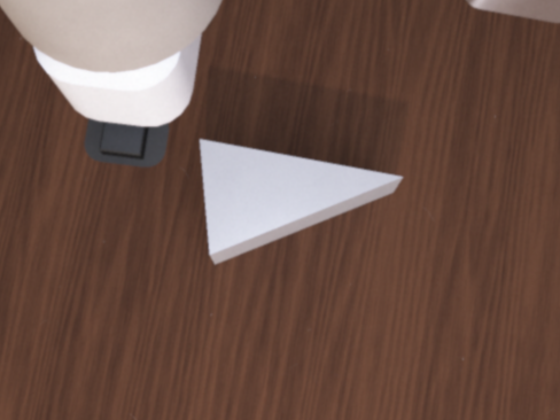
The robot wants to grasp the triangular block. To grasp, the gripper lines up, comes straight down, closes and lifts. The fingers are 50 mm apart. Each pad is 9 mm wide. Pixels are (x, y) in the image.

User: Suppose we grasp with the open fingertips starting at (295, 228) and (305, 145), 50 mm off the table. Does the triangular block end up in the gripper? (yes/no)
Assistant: no
